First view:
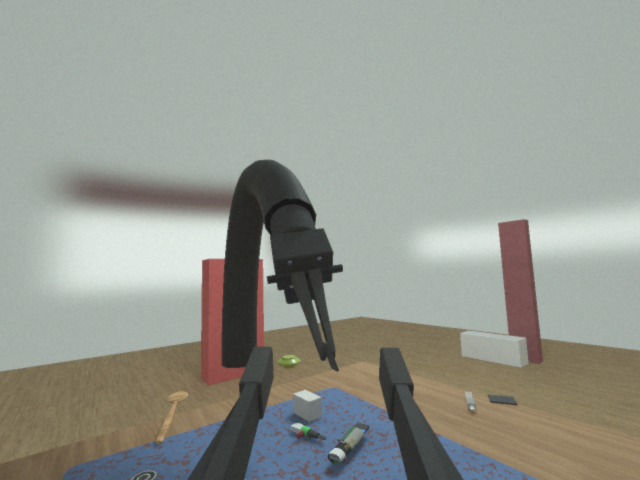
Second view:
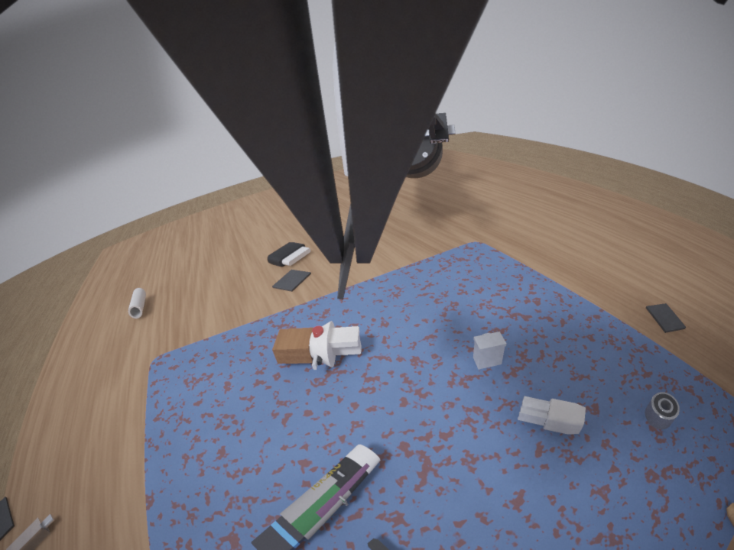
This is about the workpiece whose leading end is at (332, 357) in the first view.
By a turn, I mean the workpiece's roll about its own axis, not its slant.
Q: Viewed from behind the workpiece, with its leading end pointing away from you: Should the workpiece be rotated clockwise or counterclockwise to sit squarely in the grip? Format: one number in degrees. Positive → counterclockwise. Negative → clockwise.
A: 11
